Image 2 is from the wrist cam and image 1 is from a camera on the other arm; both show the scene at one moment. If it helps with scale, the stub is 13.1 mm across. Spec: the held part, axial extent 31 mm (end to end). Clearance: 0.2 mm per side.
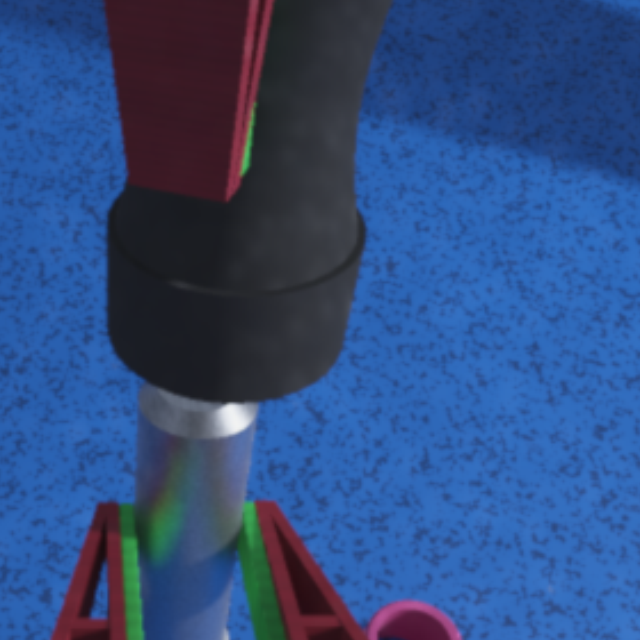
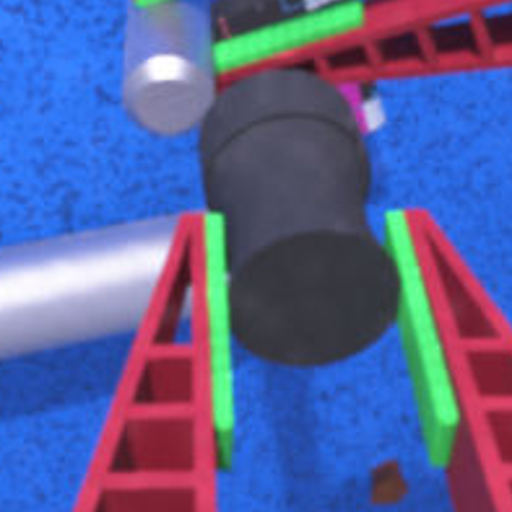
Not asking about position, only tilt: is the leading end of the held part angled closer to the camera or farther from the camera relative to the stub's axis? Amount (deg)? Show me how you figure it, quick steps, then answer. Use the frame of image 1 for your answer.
If it were straight, the held part would be seen about 56° from end-on
It's seen about 54° from end-on
Its rear end leans 56 - 54 = 2° closer to the camera, so its leading end points farther from the camera
Final answer: farther, 2°
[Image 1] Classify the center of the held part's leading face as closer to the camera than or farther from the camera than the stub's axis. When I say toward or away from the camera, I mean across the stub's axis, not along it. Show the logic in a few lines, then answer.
Image 1: leading end at (223, 329), stub at (199, 385)
Image 2: leading end at (277, 138), stub at (168, 105)
Let g be the gap along the axis, d the offset away from image 1's camera, and s the offset to the right in image 1
s ≈ 1.8 mm
In image 1 it looks 4.8 mm out along the axis: 0.8 g + 0.6 d - 0.01 s = 4.8
In image 2 it looks 13.5 mm across the axis (right is positive): -0.96 d - 0.29 s = 13.5
Solving: g = 17.0 mm, d = -14.6 mm
Final answer: closer
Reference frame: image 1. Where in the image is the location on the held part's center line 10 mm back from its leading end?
(235, 223)
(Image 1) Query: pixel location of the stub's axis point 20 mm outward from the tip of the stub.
(214, 212)
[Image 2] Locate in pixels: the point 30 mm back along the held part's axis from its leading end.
(312, 296)
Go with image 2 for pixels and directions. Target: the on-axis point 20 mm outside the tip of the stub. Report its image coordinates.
(167, 190)
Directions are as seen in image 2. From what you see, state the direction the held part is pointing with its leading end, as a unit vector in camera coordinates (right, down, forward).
[-0.07, -0.59, 0.80]
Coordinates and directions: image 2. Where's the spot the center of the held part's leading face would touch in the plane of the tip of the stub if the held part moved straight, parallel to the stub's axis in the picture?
(268, 69)
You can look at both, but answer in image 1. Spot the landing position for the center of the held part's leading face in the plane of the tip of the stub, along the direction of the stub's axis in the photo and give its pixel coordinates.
(207, 478)
